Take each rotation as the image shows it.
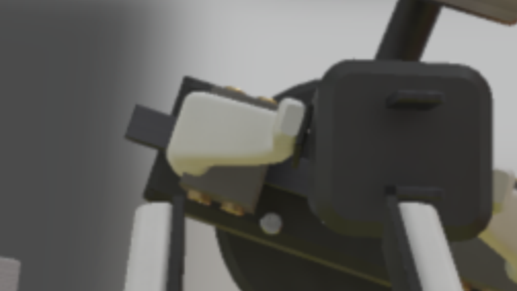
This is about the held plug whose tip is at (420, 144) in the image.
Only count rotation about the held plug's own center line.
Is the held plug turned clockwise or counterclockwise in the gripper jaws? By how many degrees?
15° counterclockwise
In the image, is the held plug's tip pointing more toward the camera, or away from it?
Toward
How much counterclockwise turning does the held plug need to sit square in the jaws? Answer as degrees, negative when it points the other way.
-15
